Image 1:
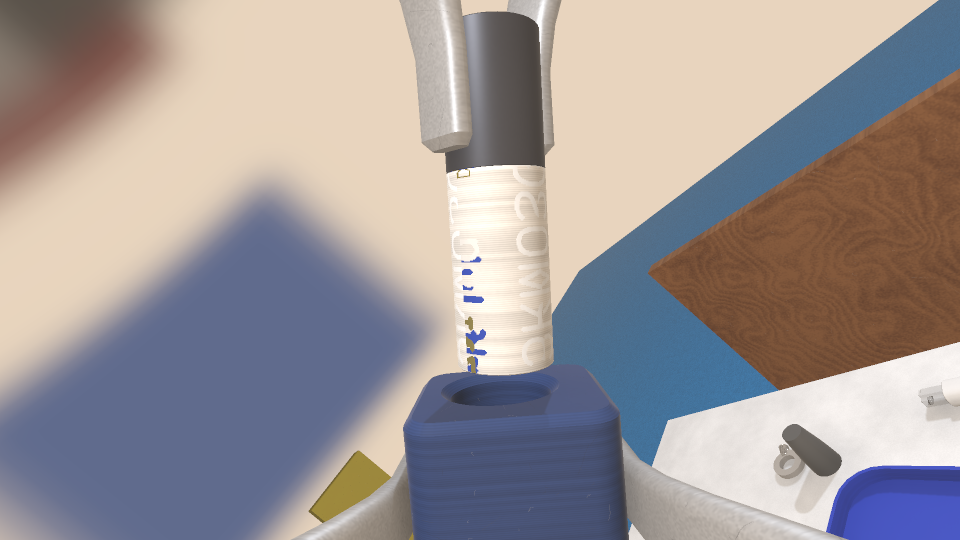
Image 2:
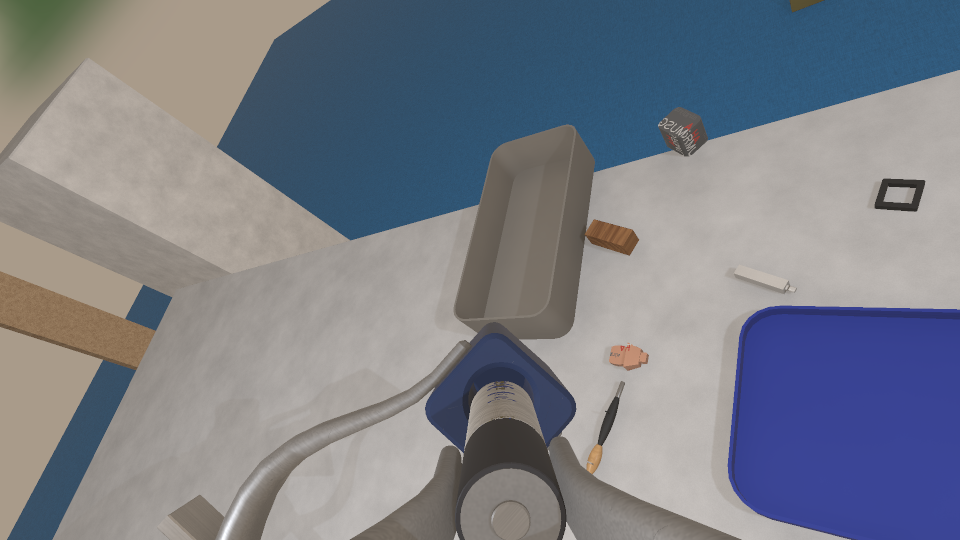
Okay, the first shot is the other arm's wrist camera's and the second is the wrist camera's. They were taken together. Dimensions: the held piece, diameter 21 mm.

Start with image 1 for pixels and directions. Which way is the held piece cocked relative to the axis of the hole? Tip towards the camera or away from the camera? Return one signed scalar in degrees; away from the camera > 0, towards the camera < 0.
1.9
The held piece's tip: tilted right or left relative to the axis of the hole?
left
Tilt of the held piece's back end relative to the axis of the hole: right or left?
right
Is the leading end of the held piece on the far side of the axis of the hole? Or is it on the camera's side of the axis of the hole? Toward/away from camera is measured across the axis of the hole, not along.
camera's side
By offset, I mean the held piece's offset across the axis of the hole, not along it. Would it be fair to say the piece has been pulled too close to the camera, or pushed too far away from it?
pulled
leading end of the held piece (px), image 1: [505, 362]
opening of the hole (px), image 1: [499, 386]
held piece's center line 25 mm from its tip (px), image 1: [499, 249]
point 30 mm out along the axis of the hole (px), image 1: [488, 253]
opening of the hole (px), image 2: [501, 401]
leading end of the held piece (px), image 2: [502, 412]
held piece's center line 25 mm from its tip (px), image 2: [504, 438]
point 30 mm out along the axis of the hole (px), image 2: [503, 424]
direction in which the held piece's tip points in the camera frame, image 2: [0.01, -0.01, 1.00]
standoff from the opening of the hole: 6 mm
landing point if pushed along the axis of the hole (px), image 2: [501, 408]
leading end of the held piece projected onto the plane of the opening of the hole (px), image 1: [507, 388]
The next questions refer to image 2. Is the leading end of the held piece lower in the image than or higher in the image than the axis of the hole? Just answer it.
lower
